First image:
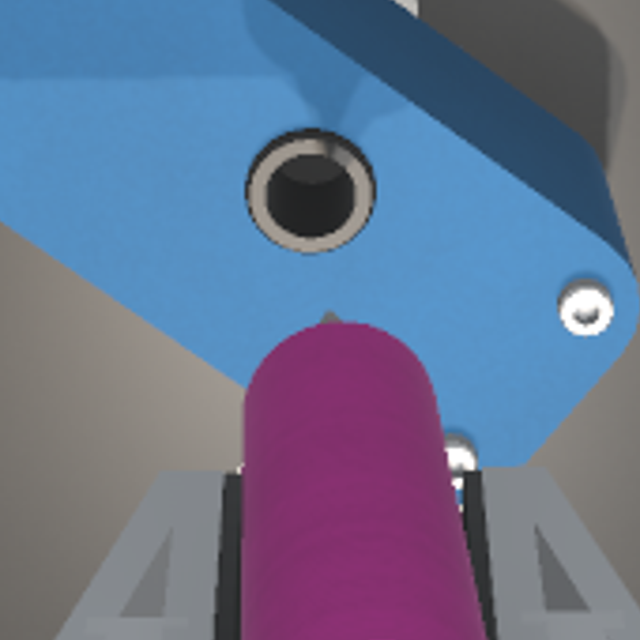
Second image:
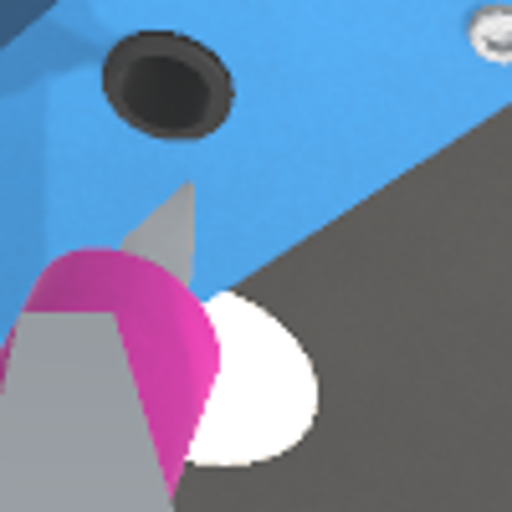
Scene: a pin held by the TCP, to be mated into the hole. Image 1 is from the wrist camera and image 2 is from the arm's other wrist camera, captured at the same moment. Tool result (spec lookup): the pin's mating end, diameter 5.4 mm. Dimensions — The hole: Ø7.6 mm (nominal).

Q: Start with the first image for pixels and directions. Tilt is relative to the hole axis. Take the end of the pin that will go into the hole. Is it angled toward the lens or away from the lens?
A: Away from the lens
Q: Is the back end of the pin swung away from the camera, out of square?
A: No
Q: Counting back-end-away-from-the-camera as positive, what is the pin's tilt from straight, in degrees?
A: -7 degrees
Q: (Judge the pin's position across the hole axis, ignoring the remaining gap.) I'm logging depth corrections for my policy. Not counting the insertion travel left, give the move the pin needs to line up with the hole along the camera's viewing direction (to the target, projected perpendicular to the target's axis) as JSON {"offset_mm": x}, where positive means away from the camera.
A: {"offset_mm": -4.0}
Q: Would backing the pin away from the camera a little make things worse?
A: Yes
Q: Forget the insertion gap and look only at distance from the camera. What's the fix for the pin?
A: Move it toward the camera.
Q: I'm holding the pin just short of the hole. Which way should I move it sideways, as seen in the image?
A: Left.
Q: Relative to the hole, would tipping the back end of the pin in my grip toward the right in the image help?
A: No
